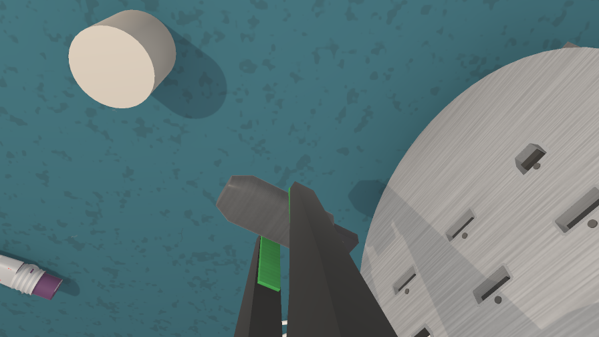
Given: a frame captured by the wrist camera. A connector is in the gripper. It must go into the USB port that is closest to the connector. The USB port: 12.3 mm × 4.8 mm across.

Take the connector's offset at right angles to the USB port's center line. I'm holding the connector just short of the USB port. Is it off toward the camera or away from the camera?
It's off away from the camera.
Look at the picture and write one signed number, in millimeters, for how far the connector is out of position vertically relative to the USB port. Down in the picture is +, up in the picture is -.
-2.3 mm
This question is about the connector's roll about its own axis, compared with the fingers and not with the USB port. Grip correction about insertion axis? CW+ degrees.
-6°
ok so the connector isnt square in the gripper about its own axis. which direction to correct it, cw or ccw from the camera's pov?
ccw
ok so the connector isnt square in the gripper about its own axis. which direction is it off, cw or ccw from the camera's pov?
cw
